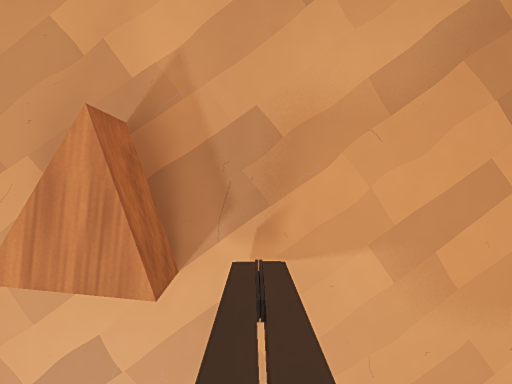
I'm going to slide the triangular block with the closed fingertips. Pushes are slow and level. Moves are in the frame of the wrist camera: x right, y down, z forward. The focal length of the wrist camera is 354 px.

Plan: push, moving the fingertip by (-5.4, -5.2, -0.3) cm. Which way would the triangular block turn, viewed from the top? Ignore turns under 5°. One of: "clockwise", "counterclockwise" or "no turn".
counterclockwise

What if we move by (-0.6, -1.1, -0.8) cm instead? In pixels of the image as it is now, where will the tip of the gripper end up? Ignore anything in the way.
(237, 236)

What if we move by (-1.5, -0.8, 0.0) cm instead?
(209, 243)

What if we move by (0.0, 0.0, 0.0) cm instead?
(259, 269)
